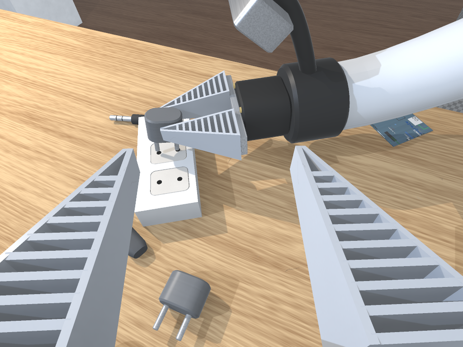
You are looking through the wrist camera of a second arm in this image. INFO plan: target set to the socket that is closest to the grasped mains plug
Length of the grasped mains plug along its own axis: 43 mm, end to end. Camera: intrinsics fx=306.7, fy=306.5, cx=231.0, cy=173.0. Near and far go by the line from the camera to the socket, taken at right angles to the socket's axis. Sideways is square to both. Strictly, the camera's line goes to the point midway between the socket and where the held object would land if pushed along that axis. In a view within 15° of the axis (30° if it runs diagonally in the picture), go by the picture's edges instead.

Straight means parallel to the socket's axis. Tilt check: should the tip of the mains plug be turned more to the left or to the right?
right

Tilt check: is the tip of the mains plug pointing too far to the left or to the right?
left

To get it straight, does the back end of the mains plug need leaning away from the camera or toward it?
Toward the camera

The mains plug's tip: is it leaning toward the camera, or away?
toward

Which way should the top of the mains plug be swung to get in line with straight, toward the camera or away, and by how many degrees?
Toward the camera, 4°
